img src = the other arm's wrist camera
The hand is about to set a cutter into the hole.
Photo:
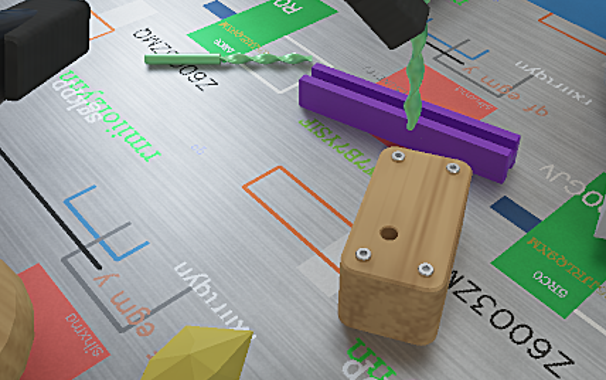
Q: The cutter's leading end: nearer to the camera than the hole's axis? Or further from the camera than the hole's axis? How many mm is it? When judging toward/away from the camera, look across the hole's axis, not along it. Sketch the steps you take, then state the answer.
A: Bottom at (411, 124), hole at (389, 233)
Gap along the axis ≈ 33.8 mm
Pushed straight in, it lands at (399, 225)
Its miss has a component of 8.8 px further from the camera
Scale that way ≈ 2.85 px/mm
Offset = 8.8 / 2.85 = 3.1 mm
Final answer: further, 3.1 mm

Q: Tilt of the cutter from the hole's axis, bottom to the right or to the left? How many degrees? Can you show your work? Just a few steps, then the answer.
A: Bottom at (411, 124)
20 mm back along its center line: (416, 56)
If it were straight, that would be at (419, 54)
The difference has a component of 3.0 px to the left
At about 4.61 px/mm, that's 3.0 / 4.61 = 0.7 mm
Its upper end leans asin(0.7 / 20) = 2° that way, so its bottom points to the right
Final answer: right, 2 deg

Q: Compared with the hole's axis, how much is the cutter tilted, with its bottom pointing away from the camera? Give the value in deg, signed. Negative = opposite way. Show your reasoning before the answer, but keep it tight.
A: If it were straight, the cutter would be seen about 51° from end-on
It's seen about 48° from end-on
Its upper end leans 51 - 48 = 3° nearer to the camera, so its bottom points further from the camera
Final answer: 3

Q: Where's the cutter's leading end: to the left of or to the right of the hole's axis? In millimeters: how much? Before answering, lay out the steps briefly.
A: Bottom at (411, 124), hole at (389, 233)
Gap along the axis ≈ 33.8 mm
Pushed straight in, it lands at (399, 225)
Its miss has a component of 9.4 px to the right
Scale that way ≈ 3.88 px/mm
Offset = 9.4 / 3.88 = 2.4 mm
Final answer: right, 2.4 mm

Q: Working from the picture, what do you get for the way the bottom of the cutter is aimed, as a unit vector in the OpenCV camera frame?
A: [0.00, 0.77, 0.64]
